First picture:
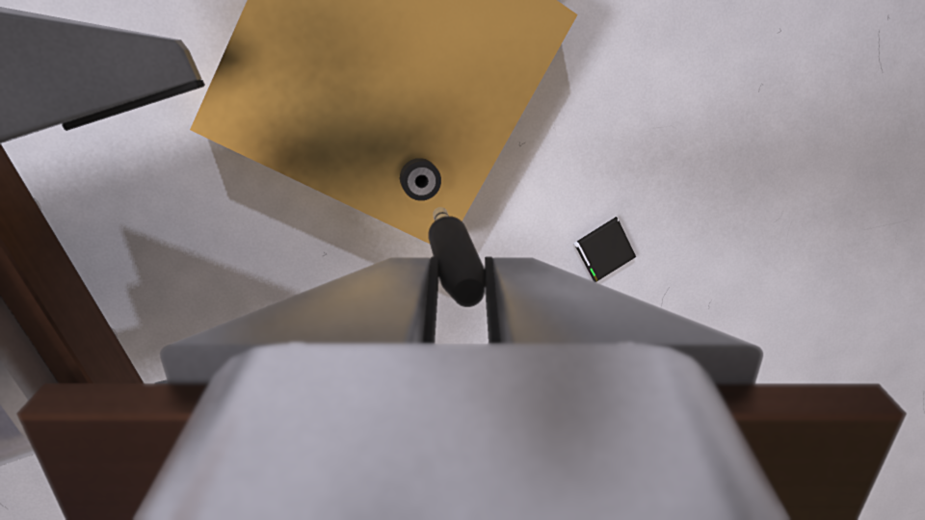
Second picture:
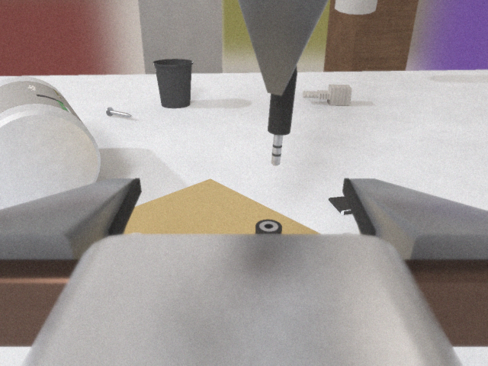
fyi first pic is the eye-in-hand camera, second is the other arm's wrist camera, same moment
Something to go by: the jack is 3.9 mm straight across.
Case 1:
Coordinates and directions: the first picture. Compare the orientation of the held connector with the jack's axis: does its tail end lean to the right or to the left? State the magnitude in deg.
left, 4°
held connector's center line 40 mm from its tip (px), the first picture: [466, 287]
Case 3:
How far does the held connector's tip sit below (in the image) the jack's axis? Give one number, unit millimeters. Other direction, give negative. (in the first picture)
2
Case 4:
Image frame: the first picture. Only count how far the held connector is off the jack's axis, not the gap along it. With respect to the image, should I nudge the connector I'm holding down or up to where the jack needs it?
up
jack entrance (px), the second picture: [268, 226]
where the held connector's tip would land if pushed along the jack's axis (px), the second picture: [272, 226]
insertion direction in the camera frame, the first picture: [-0.21, -0.33, 0.92]
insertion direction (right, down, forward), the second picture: [-0.01, 0.90, 0.43]
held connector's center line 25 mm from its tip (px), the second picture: [281, 102]
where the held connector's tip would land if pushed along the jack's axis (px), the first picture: [421, 186]
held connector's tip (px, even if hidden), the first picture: [439, 213]
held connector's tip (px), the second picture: [275, 164]
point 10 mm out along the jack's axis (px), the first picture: [427, 189]
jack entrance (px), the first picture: [421, 181]
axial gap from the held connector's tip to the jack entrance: 28 mm
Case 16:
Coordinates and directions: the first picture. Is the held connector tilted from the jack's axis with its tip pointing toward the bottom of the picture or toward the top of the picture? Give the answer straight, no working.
up
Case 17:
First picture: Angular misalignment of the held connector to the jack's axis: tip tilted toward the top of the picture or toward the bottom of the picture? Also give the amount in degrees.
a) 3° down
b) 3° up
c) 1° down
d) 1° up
b
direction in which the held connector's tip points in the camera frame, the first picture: [-0.15, -0.39, 0.91]
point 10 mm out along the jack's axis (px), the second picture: [269, 205]
